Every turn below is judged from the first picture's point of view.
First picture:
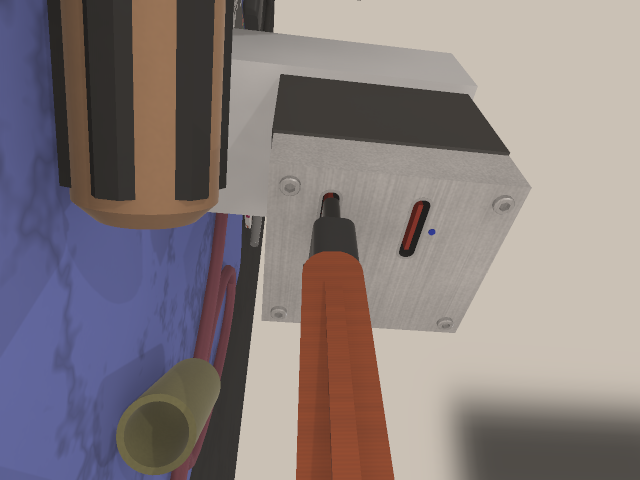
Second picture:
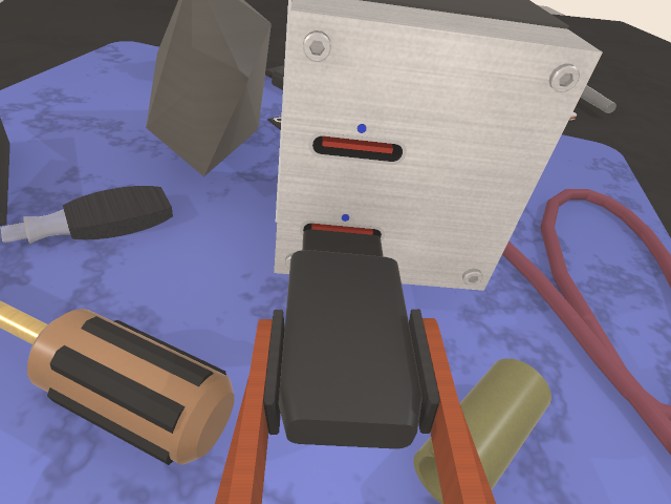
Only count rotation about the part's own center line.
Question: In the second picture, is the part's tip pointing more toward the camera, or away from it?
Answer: away
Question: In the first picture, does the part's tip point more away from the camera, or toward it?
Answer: away
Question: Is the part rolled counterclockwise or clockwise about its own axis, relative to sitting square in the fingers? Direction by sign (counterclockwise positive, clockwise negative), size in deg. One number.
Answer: -7
